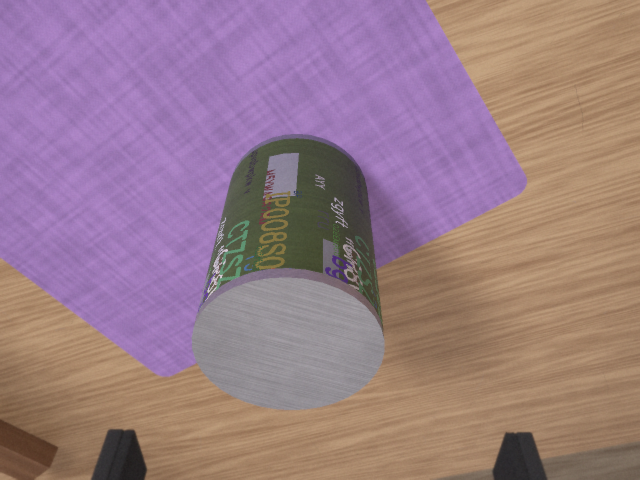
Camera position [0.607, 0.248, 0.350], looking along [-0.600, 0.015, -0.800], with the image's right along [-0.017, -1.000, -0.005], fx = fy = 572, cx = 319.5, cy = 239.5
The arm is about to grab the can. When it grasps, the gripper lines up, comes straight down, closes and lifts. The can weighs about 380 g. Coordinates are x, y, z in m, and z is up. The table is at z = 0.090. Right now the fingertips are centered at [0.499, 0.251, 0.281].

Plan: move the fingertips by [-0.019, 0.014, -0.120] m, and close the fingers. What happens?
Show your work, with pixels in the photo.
Open fingertips: [192, 208] and [380, 210]
Their height above the table: 0.071 m
Way in: clear.
The fingers overlap it by 0.039 m from their tips.
They only catch its edge, so the first finger pushes it aside.
Answer: A finger catches its edge, and pushes it aside.

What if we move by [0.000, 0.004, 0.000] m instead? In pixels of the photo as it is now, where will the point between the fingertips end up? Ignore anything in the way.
[299, 451]
